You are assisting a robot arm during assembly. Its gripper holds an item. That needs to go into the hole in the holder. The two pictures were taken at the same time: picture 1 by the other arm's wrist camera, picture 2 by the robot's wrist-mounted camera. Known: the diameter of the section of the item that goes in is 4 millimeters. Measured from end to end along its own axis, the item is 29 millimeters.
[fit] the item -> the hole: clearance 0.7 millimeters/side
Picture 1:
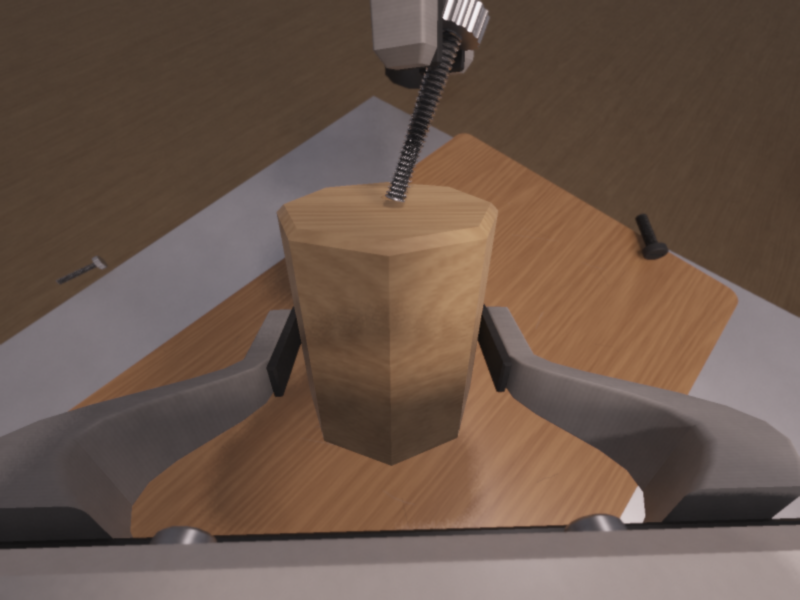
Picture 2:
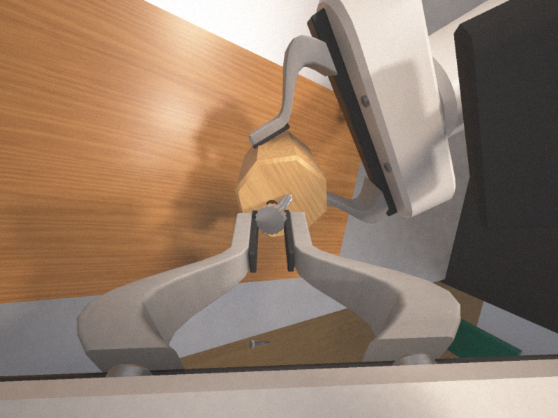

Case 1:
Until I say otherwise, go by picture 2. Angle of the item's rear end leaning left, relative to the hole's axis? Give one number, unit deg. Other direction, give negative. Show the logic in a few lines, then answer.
Tip at (288, 198)
20 mm back along its center line: (277, 211)
If it were straight, that would be at (292, 224)
The difference has a component of 14.5 px left
At about 2.82 px/mm, that's 14.5 / 2.82 = 5.1 mm
Its rear end leans asin(5.1 / 20) = 15° that way, so its tip points right
Final answer: 15
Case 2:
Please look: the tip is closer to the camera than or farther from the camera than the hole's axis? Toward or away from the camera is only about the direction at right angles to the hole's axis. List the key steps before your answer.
Picture 2: tip at (288, 198), hole at (271, 205)
Picture 1: tip at (394, 199), hole at (393, 197)
Let g be the gap along the axis, d the offset away from picture 2's camera, and s the offset to the right in picture 2
s ≈ 7.6 mm
In picture 2 it looks -2.7 mm out along the axis: 0.49 g + 0.87 d - 0.07 s = -2.7
In picture 1 it looks -0.5 mm out along the axis: 0.97 g + 0.1 d - 0.22 s = -0.5
Solving: g = 1.6 mm, d = -3.4 mm
Final answer: Closer
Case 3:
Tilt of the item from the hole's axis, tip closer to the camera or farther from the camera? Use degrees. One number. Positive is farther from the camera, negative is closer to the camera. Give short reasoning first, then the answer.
Tip at (288, 198)
20 mm back along its center line: (277, 211)
If it were straight, that would be at (292, 224)
The difference has a component of 12.0 px closer to the camera
At about 2.36 px/mm, that's 12.0 / 2.36 = 5.1 mm
Its rear end leans asin(5.1 / 20) = 15° that way, so its tip points farther from the camera
Final answer: 15
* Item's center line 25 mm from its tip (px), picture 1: (448, 41)
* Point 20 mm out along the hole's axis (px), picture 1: (393, 81)
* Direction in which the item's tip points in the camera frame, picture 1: [-0.33, 0.87, 0.35]
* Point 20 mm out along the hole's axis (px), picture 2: (272, 231)
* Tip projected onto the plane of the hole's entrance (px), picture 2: (288, 196)
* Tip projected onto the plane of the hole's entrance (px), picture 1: (394, 208)
